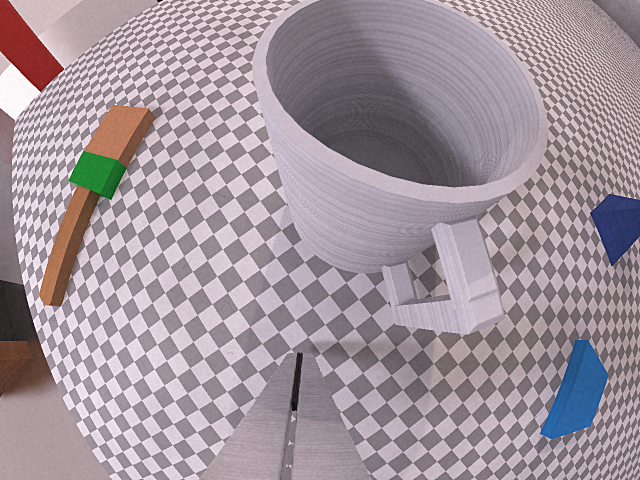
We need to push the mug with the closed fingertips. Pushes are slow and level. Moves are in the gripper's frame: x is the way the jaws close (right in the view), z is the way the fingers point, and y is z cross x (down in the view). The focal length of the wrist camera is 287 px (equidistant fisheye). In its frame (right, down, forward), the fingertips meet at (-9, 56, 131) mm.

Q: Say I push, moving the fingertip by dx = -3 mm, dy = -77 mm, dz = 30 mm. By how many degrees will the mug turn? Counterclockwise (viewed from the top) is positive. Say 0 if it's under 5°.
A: -24

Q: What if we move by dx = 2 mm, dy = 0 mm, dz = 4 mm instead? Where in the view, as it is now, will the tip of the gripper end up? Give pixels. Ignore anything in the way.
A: (305, 352)

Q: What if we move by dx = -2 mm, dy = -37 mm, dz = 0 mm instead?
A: (291, 285)

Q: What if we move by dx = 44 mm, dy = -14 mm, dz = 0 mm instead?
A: (392, 327)
